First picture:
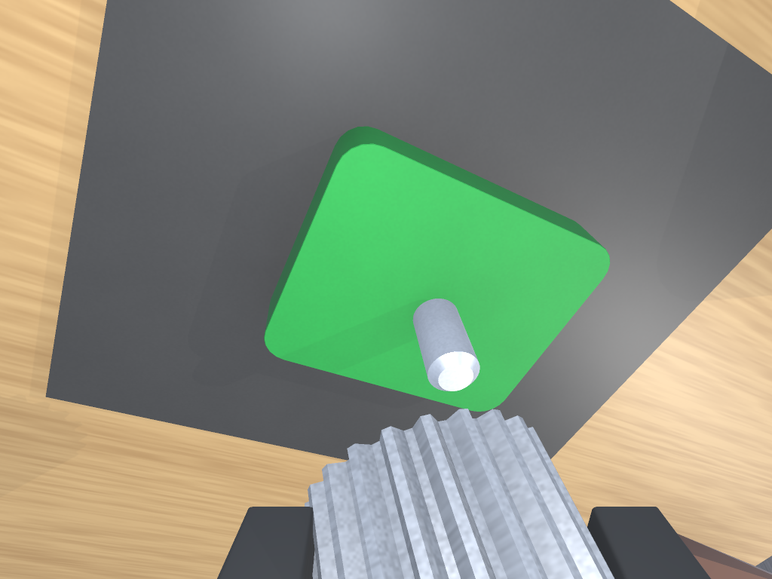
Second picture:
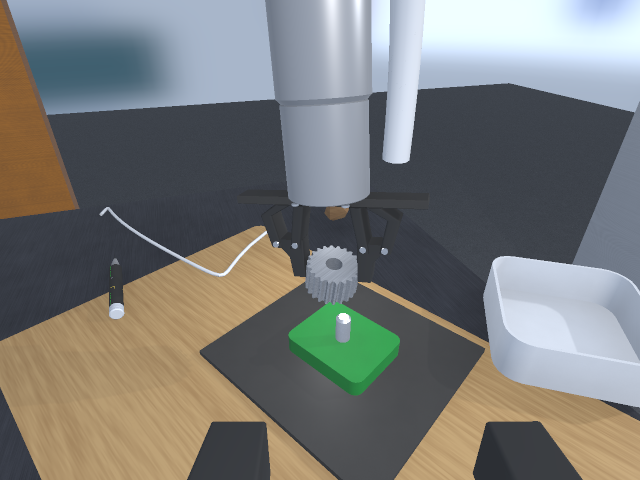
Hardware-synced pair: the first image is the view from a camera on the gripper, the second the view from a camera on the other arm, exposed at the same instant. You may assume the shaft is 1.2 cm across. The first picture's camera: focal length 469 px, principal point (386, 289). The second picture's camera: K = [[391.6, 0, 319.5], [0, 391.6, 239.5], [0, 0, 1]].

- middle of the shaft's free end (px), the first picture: (455, 378)
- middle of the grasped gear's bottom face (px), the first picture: (425, 481)
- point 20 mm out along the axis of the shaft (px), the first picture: (481, 453)
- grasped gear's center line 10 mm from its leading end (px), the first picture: (444, 543)
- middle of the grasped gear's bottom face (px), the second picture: (330, 284)
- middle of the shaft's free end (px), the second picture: (343, 316)
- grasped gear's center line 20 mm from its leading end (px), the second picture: (333, 266)
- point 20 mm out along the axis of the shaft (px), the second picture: (344, 297)
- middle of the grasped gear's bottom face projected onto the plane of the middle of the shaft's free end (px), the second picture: (330, 310)
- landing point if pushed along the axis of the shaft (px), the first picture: (402, 370)

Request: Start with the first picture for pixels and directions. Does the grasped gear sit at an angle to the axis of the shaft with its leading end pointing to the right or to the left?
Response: left

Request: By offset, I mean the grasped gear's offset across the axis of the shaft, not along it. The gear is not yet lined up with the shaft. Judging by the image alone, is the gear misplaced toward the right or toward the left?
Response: Toward the left

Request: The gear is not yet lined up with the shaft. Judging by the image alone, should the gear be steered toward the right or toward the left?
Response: Toward the right

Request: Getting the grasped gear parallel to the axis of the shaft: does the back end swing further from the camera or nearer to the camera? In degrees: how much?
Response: nearer, 10°

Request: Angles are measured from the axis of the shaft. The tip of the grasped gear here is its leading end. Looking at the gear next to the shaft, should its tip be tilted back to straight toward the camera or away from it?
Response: Its tip should be tilted back away from the camera.

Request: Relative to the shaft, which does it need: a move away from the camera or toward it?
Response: away

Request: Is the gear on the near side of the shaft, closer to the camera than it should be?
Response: Yes

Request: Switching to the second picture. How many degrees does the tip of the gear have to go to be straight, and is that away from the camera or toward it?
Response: 10°, toward the camera
